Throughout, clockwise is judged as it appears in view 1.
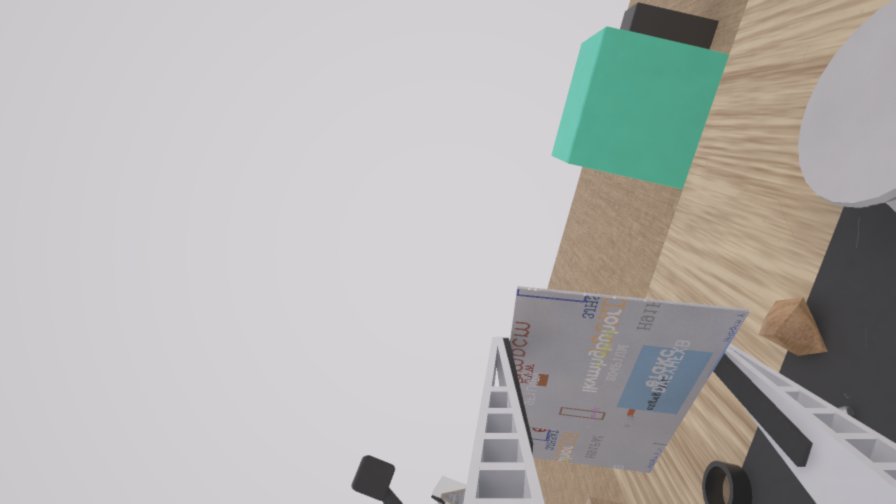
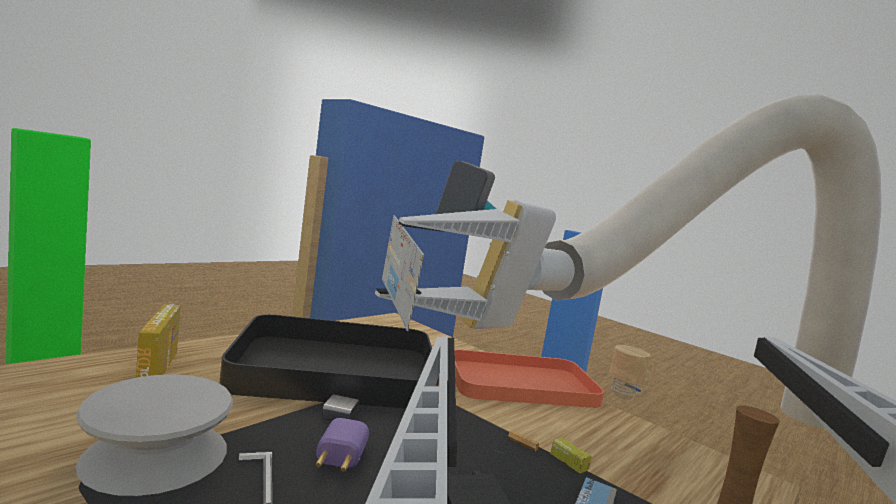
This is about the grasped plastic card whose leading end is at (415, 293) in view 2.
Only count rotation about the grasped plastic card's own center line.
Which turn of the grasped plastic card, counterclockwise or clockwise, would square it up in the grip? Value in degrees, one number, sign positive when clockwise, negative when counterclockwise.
-7.9
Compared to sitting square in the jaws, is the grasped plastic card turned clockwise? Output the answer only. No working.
yes
